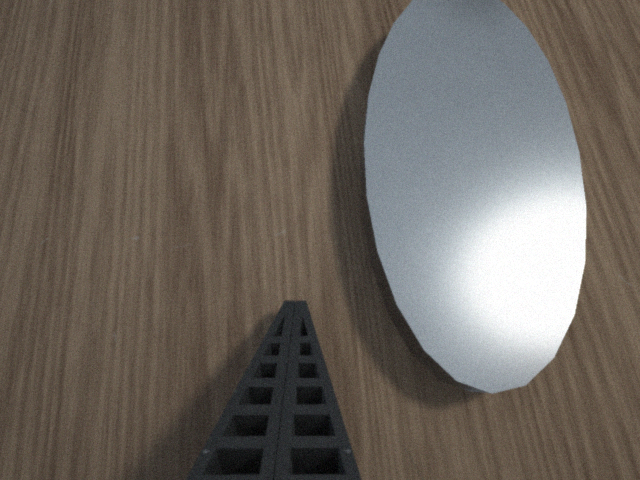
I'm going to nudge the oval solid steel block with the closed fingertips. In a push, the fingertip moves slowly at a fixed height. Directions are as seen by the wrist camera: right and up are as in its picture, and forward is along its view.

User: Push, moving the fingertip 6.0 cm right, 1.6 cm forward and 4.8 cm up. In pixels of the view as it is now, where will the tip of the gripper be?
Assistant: [451, 179]

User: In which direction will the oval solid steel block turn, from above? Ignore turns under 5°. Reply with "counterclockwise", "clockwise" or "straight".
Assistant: counterclockwise
